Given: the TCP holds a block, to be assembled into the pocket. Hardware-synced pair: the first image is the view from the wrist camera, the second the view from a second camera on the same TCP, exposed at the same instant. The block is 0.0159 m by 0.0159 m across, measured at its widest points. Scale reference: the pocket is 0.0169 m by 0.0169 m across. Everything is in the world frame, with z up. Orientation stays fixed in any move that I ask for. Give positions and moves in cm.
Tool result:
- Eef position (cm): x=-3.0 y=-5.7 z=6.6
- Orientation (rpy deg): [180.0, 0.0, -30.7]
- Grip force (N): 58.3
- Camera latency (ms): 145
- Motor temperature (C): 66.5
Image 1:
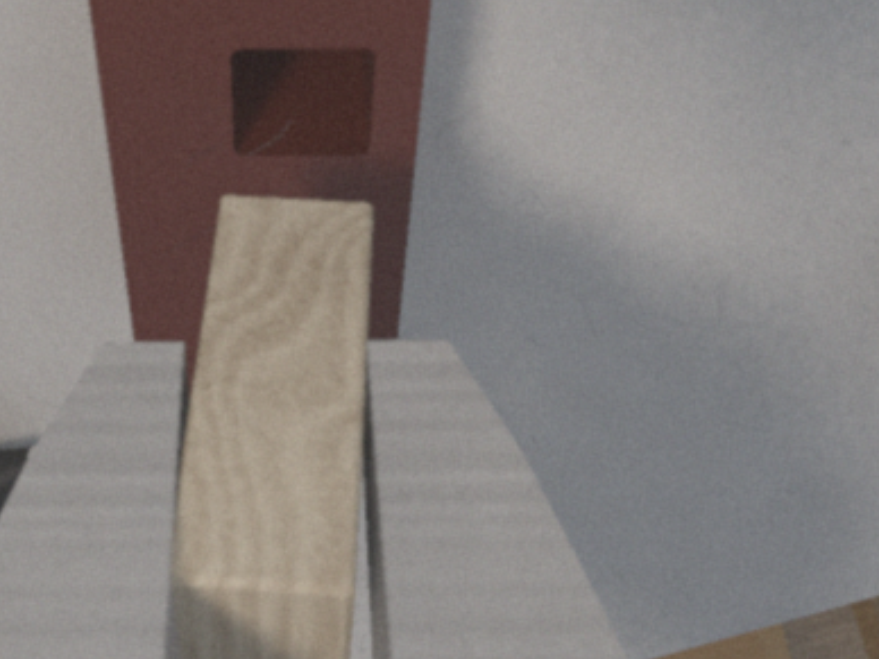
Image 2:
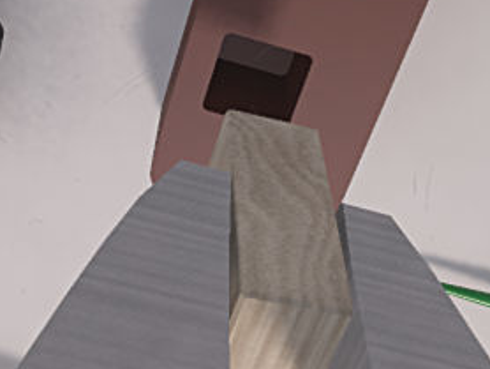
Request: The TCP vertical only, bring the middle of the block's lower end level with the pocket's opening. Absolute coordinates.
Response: x=-3.0 y=-5.7 z=4.2
